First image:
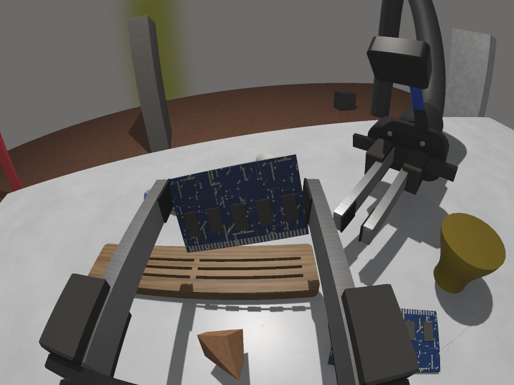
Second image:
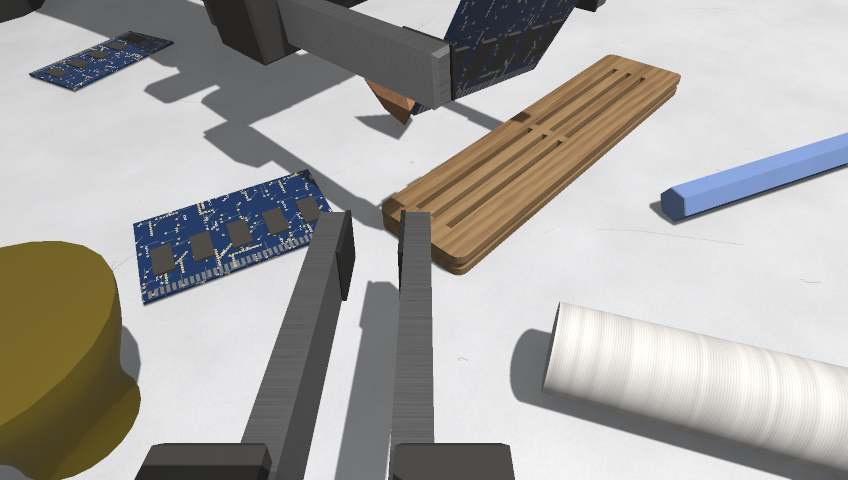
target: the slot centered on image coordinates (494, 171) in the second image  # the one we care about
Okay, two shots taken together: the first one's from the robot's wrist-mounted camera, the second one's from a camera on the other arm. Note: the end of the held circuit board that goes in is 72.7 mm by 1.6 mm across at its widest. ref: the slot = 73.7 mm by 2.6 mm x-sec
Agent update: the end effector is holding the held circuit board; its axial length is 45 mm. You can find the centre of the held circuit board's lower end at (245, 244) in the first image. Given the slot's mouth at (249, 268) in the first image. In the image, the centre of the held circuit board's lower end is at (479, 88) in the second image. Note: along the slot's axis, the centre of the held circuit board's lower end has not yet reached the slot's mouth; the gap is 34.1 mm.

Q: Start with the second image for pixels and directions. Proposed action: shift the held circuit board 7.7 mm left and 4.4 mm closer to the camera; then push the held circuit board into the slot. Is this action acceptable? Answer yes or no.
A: No. That move goes the wrong way. Tilt the held circuit board's upper end 24° left and 7° farther from the camera, pivoting on its lower end. Move the held circuit board 7.7 mm right and 4.4 mm closer to the camera. Then guide it straight in.
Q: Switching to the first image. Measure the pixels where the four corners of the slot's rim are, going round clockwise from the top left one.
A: (198, 267), (301, 265), (301, 268), (198, 270)
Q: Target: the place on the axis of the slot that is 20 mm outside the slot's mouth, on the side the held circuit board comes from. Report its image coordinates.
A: (246, 249)
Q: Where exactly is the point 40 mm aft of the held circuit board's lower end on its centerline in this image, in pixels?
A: (230, 176)
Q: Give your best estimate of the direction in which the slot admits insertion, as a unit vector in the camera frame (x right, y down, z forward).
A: [0.04, 0.82, 0.57]
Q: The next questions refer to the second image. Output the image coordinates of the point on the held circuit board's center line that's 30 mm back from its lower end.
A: (521, 15)
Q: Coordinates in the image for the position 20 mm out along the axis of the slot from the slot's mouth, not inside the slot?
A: (497, 129)
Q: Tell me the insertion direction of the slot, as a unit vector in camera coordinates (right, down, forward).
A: [0.03, 0.71, 0.70]
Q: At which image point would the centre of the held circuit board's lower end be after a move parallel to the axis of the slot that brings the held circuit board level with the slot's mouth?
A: (476, 164)
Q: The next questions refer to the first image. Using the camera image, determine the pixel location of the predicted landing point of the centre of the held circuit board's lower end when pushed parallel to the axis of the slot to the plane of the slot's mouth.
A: (250, 278)
